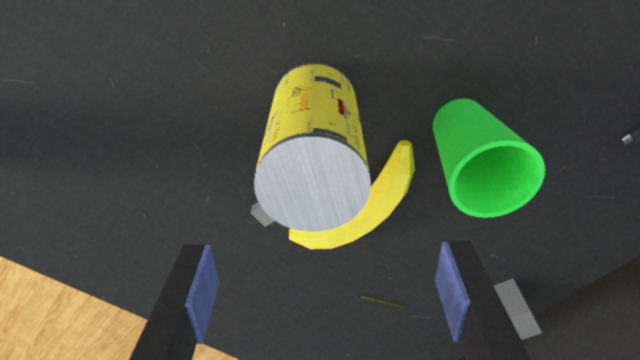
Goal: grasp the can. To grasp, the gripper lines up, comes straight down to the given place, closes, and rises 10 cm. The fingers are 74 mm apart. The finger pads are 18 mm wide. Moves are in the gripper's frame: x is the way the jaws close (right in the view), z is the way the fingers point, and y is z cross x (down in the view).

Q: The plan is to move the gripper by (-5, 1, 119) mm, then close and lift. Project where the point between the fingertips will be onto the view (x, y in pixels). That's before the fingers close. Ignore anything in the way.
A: (315, 113)

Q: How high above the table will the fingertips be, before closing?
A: 94 mm

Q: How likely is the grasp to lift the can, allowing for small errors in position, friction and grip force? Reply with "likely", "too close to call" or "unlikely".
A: unlikely

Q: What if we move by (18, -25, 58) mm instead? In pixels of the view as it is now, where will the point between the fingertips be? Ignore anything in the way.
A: (367, 115)

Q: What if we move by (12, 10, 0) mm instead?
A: (362, 282)

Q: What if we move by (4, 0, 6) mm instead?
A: (338, 249)

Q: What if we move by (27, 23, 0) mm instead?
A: (402, 307)
